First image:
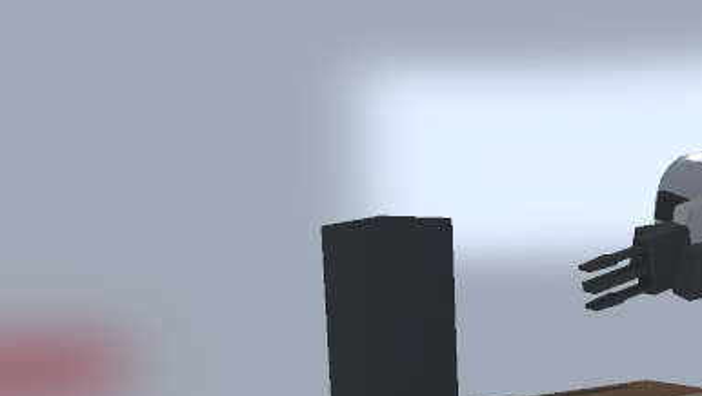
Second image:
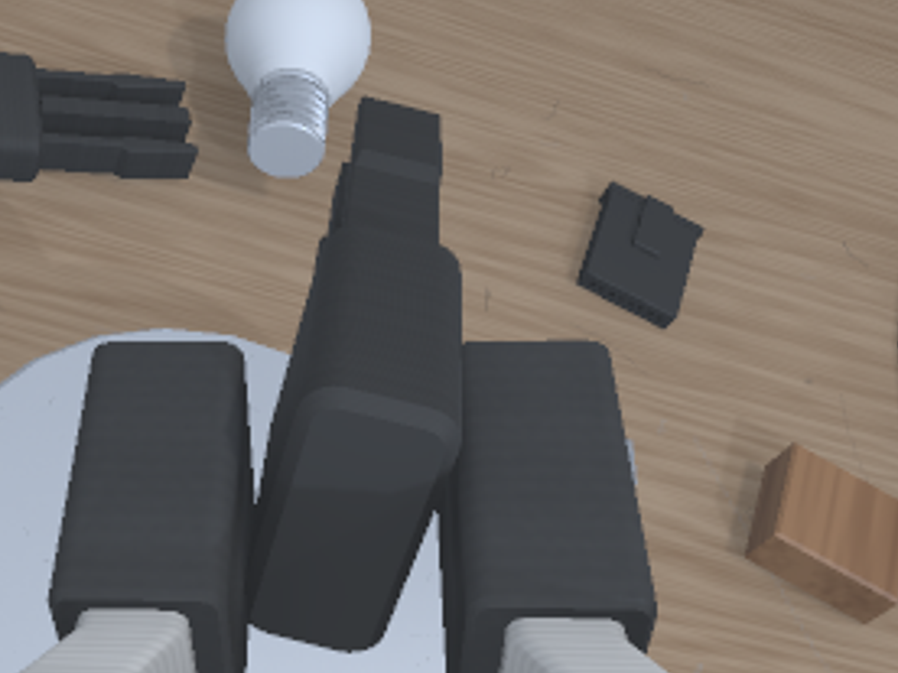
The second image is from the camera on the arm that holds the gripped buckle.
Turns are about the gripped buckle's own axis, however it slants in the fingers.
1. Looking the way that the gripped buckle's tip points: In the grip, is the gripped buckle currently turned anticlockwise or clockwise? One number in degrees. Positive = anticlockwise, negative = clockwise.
-14
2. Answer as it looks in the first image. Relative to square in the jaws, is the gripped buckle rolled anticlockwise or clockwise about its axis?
Anticlockwise
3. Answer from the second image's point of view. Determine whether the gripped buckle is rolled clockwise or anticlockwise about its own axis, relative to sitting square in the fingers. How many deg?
Clockwise, 14 degrees
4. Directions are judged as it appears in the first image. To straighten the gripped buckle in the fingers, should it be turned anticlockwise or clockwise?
Clockwise
